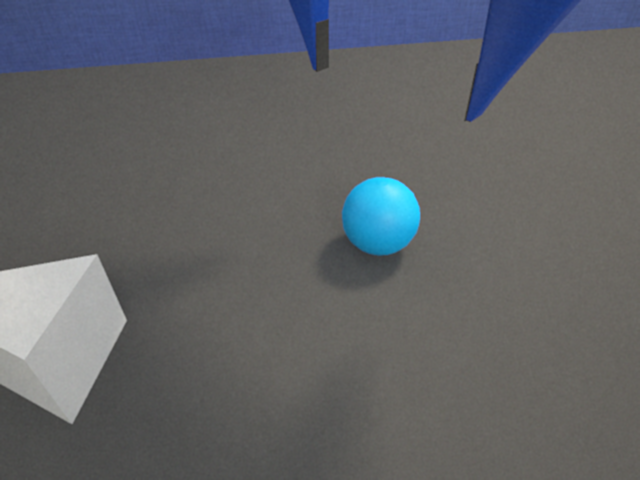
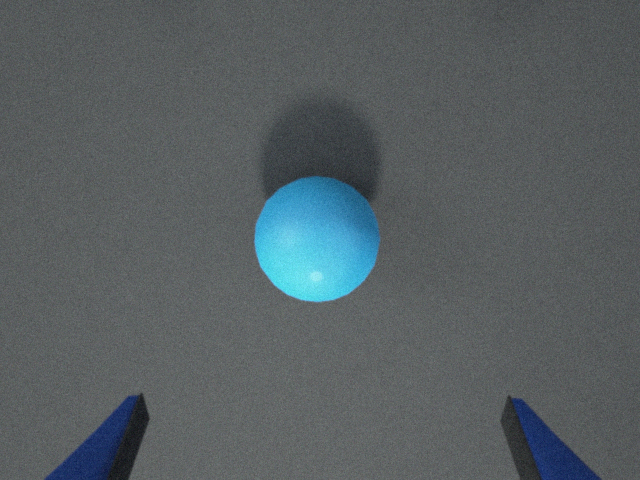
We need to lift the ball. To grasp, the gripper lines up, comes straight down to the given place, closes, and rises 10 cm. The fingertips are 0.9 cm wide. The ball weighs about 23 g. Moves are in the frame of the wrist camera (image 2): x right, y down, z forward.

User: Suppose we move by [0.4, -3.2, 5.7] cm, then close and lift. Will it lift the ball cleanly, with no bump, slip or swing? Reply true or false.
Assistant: true
